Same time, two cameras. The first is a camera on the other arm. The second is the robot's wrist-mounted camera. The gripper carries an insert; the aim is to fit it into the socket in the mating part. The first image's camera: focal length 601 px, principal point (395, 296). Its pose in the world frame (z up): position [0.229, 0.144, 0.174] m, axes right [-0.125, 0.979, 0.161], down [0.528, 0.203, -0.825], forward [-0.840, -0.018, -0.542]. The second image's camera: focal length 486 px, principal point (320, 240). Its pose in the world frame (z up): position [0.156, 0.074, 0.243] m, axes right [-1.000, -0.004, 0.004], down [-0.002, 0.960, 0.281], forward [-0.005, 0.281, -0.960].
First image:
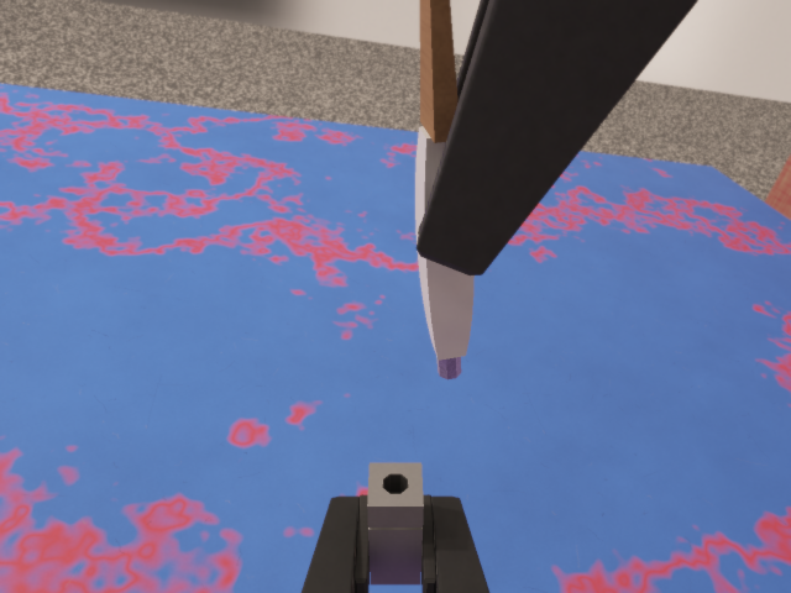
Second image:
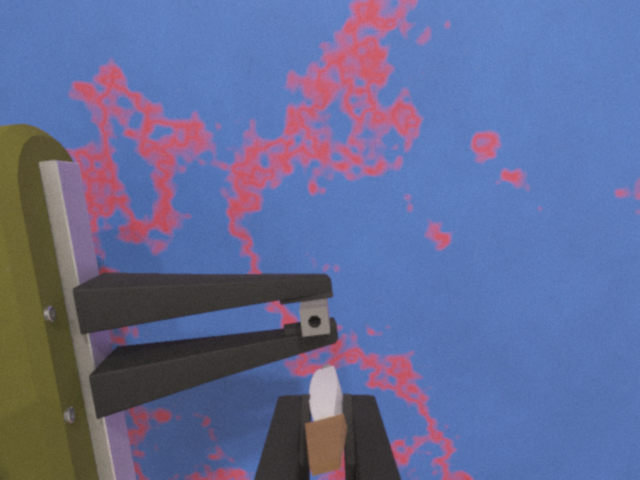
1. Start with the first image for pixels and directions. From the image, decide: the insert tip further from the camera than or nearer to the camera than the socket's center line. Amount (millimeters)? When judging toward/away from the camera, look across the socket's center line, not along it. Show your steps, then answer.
The first image: tip at (449, 372), socket at (395, 483)
The second image: tip at (327, 369), socket at (314, 321)
Let g be the gap along the axis, d the offset away from the first image's camera, and s the offset to the right in the first image
s ≈ 8.5 mm
In the first image it looks 17.1 mm out along the axis: 0.64 g + 0.77 d - 0.05 s = 17.1
In the second image it looks 4.9 mm across the axis (right is positive): 0.99 d + 0.13 s = 4.9
Solving: g = 22.8 mm, d = 3.8 mm
Answer: further, 3.8 mm
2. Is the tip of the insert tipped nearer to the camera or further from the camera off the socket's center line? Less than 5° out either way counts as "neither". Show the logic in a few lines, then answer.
If it were straight, the insert would be seen about 50° from end-on
It's seen about 49° from end-on
Its tail end leans 50 - 49 = 1° nearer to the camera, so its tip points further from the camera
Answer: neither
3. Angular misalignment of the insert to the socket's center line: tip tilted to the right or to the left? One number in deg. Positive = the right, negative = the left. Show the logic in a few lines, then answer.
Tip at (449, 372)
50 mm back along its center line: (436, 41)
If it were straight, that would be at (470, 39)
The difference has a component of 34.4 px to the left
At about 8.66 px/mm, that's 34.4 / 8.66 = 4.0 mm
Its tail end leans asin(4.0 / 50) = 5° that way, so its tip points to the right
Answer: 5
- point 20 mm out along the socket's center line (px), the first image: (395, 399)
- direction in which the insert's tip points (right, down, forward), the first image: [0.08, 0.83, 0.55]
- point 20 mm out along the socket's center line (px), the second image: (313, 340)
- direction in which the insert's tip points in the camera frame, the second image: [0.02, -0.04, 1.00]
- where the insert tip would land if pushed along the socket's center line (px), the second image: (327, 344)
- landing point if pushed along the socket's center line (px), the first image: (443, 468)
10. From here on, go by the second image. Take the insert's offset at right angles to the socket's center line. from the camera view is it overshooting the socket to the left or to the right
to the right
